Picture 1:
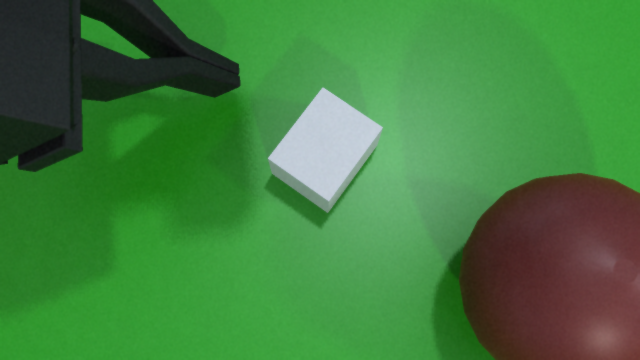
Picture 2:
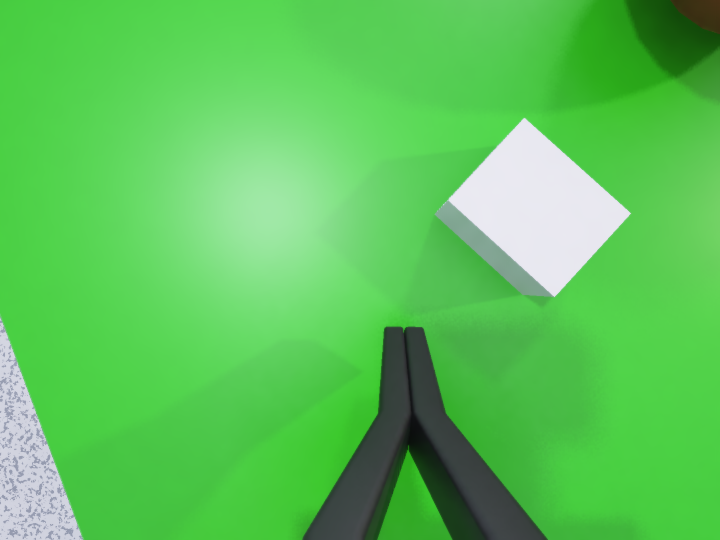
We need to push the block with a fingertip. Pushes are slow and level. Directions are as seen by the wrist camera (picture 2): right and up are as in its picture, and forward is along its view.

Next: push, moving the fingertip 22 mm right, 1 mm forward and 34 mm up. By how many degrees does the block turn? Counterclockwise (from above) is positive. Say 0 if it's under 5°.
-24
